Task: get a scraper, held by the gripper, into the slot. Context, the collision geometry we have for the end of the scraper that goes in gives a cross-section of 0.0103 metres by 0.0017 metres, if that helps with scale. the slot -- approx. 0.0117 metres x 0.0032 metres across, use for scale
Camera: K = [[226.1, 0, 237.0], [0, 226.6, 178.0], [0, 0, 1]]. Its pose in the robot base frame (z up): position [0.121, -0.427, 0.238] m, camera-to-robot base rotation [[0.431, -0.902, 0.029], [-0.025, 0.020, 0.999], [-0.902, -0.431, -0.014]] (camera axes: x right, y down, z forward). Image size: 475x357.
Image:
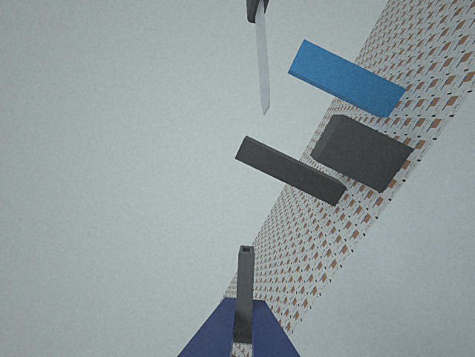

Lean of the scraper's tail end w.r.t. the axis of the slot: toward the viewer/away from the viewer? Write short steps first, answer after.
Leading end at [266, 110]
50 mm back along its center line: [259, 19]
If it were straight, that would be at [270, 12]
The difference has a component of 5.7 px away from the viewer
At about 1.64 px/mm, that's 5.7 / 1.64 = 3.5 mm
Its tail end leans asin(3.5 / 50) = 4° that way, so its leading end points toward the viewer
So: Away
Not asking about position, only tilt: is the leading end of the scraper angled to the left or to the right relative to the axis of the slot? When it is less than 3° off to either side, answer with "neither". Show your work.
Leading end at [266, 110]
50 mm back along its center line: [259, 19]
If it were straight, that would be at [270, 12]
The difference has a component of 10.3 px to the left
At about 2.01 px/mm, that's 10.3 / 2.01 = 5.1 mm
Its tail end leans asin(5.1 / 50) = 6° that way, so its leading end points to the right
So: Right
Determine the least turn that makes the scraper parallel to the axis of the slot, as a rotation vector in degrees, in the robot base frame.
[1, 5, -4]
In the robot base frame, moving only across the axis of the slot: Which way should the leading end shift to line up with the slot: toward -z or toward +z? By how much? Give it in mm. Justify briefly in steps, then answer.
Move to the right ≈ -6.3 mm, along [0.39, -0.11, -0.92]
Move away from the viewer ≈ 11.3 mm, along [-0.03, 0.99, -0.13]
z: -6.3 × -0.92 + 11.3 × -0.13 = 4.3 mm
So: +z, 4.3 mm
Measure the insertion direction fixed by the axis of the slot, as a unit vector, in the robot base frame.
[-0.92, -0.08, -0.38]
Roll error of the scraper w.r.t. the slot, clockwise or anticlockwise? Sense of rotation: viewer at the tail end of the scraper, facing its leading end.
Anticlockwise
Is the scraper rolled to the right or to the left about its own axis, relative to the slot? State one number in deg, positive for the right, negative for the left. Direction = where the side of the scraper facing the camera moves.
12
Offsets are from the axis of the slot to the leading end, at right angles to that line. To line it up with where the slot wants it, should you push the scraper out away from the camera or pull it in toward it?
Push out
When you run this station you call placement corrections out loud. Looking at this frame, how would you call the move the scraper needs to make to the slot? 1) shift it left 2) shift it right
1
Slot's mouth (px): [246, 248]
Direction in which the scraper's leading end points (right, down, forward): [0.04, 0.98, -0.18]
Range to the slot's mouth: 11.7 cm
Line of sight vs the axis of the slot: 79°
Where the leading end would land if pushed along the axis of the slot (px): [260, 255]
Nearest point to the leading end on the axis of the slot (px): [253, 119]
